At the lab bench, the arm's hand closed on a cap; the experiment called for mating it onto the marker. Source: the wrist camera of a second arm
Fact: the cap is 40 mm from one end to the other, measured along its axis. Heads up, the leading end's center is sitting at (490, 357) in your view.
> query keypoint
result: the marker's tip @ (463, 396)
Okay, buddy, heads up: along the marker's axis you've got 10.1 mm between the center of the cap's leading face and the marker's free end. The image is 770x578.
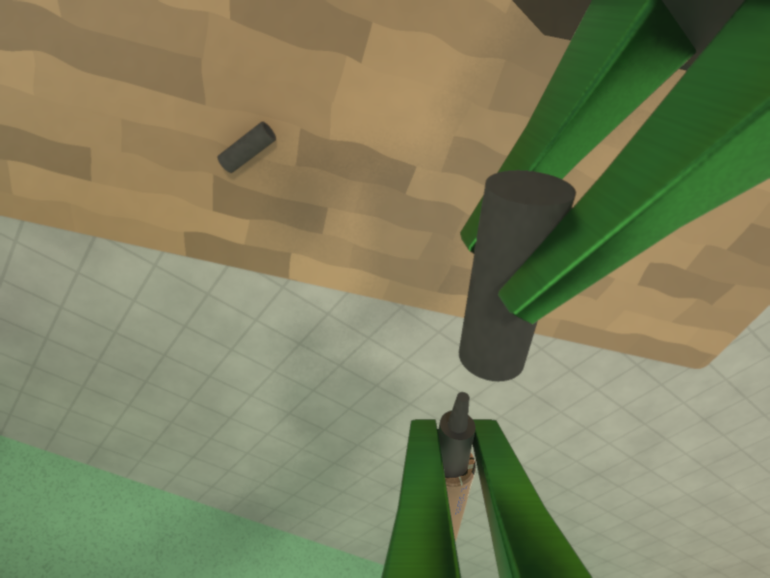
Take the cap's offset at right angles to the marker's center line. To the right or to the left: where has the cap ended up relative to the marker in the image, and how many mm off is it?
To the right, 4 mm
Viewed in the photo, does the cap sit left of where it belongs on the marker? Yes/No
No
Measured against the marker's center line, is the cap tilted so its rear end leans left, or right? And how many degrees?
left, 1 deg
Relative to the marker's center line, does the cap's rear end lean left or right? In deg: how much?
left, 1 deg
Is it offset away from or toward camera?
Away
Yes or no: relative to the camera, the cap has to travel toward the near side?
Yes
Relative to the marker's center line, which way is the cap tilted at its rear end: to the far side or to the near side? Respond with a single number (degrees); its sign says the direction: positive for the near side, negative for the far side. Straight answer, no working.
1
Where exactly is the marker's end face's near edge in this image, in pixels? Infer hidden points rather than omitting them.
(462, 401)
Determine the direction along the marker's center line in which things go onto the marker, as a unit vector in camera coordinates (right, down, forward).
[-0.03, 0.81, 0.59]
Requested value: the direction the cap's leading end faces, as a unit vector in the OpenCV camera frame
[-0.01, 0.80, 0.60]
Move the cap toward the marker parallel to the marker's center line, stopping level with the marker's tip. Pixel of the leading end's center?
(483, 387)
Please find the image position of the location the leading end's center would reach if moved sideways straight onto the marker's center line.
(469, 366)
